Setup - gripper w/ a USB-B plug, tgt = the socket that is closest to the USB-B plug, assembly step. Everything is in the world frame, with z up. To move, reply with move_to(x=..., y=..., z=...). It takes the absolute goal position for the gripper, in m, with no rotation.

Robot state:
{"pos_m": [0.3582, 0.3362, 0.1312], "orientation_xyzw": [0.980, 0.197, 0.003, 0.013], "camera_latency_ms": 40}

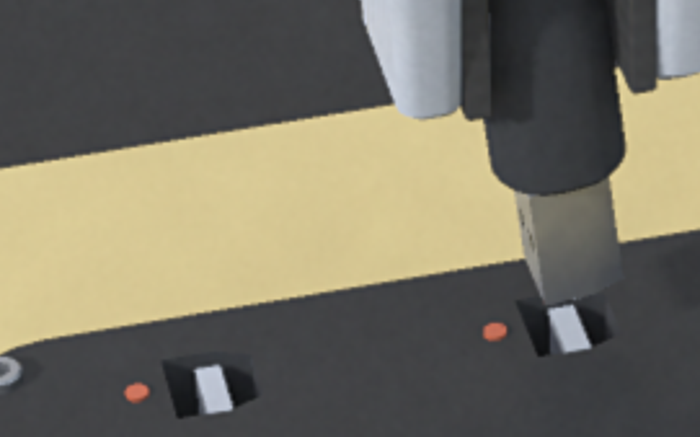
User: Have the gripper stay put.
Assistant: move_to(x=0.3582, y=0.3362, z=0.1312)
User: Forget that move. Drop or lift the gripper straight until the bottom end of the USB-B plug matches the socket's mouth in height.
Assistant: move_to(x=0.3582, y=0.3362, z=0.1233)
